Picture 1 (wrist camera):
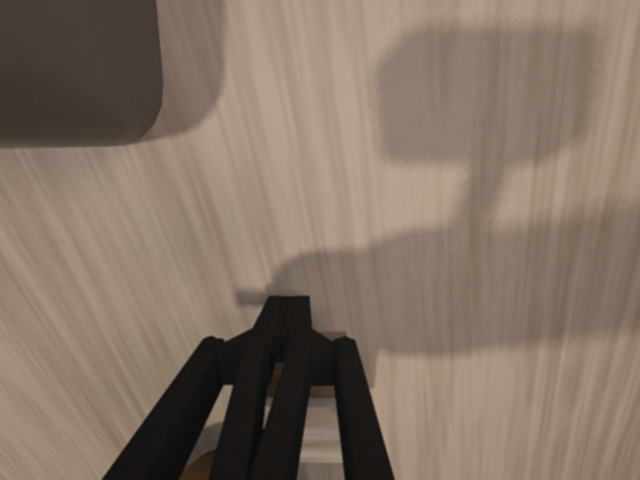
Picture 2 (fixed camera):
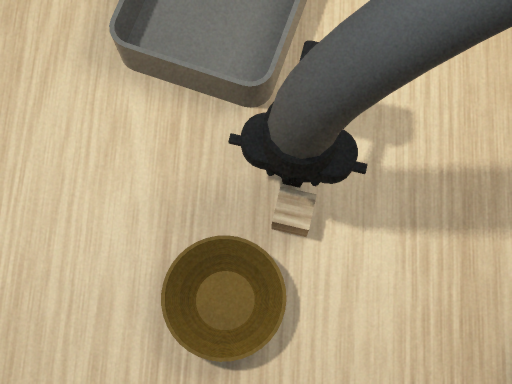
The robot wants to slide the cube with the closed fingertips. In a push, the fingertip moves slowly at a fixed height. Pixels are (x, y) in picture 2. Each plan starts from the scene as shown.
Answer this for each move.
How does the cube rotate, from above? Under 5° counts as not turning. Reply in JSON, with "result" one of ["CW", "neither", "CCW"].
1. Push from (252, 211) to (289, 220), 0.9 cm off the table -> {"result": "CCW"}
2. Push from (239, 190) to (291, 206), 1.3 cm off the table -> {"result": "CW"}
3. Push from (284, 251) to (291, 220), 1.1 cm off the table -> {"result": "neither"}
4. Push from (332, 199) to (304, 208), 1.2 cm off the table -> {"result": "CCW"}
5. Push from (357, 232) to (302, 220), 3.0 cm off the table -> {"result": "CW"}
